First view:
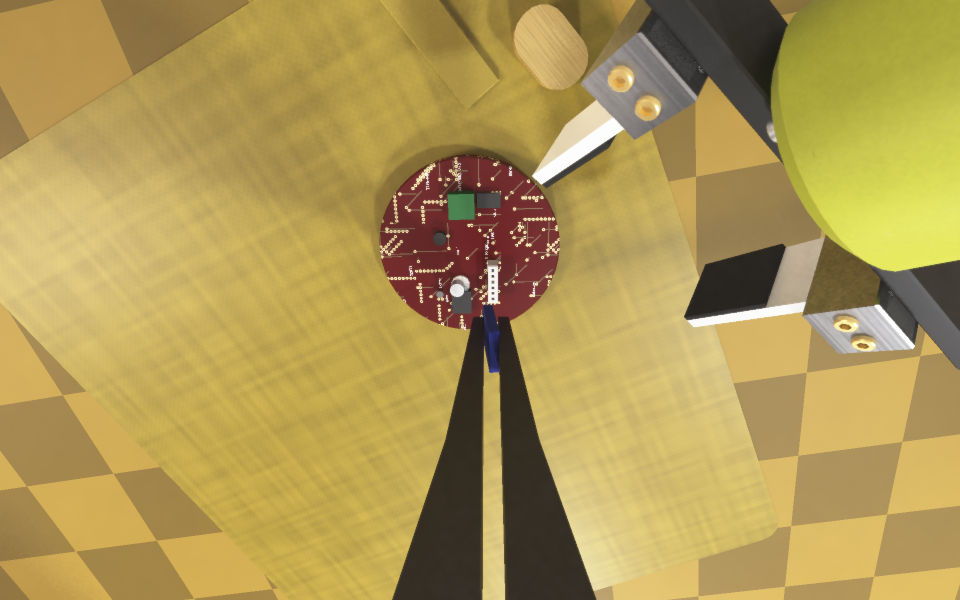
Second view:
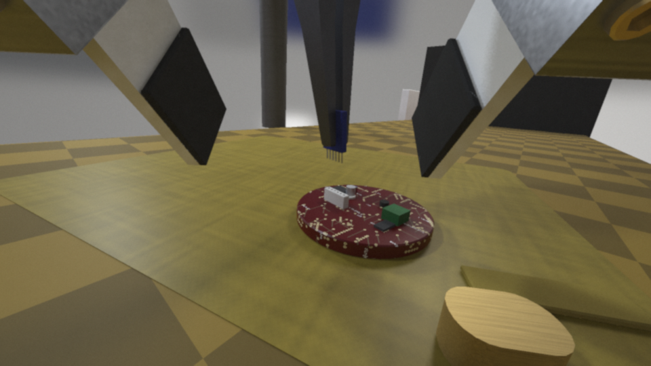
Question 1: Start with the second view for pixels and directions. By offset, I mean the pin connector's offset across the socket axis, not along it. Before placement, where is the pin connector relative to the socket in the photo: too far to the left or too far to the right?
It's too far to the left.
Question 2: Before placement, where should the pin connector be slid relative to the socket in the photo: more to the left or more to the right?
It should be slid more to the right.
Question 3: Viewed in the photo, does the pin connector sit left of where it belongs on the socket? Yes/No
Yes
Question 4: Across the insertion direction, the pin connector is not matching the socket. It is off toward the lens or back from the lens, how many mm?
Back from the lens, 7 mm.
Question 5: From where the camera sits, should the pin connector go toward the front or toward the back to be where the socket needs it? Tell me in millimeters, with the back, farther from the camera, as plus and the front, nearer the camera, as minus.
-7 mm
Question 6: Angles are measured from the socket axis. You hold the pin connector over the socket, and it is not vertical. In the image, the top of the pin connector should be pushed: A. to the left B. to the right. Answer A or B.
B
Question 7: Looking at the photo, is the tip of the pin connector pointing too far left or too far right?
It's pointing too far right.
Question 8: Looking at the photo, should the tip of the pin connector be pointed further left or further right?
It should be pointed further left.
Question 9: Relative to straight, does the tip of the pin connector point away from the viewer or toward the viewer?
away
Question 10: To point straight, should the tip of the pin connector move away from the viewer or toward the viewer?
toward
